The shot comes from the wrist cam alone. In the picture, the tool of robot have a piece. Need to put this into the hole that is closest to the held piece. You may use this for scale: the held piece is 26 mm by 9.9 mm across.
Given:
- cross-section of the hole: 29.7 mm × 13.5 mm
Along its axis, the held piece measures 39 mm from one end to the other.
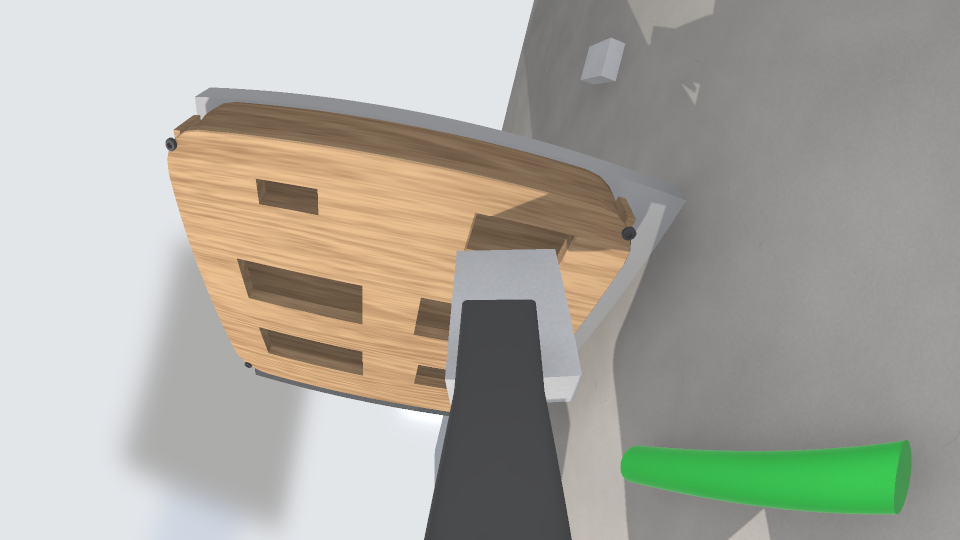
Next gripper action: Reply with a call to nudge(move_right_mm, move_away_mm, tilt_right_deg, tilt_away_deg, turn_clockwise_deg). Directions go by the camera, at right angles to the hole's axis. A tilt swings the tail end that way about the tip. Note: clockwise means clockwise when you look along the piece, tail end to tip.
nudge(4.3, 1.8, -1, 4, 17)
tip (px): [506, 264]
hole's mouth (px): [520, 243]
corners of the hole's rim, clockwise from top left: [476, 214], [575, 237], [557, 269], [466, 250]
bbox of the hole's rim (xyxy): [466, 214, 575, 269]
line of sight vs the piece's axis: 40 degrees
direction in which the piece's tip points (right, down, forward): [0.01, -0.65, 0.76]
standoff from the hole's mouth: 0.0104 m
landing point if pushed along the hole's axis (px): [505, 239]
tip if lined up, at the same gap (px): [522, 268]
